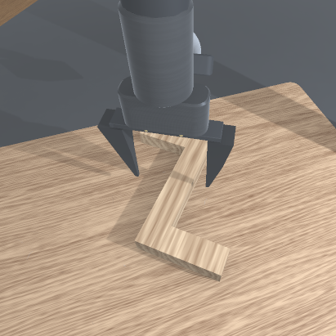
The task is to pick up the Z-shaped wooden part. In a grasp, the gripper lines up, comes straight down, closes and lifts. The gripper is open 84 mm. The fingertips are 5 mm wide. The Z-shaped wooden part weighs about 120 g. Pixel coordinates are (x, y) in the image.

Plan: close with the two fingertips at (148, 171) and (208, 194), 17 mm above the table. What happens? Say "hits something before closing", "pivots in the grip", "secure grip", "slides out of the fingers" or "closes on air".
secure grip
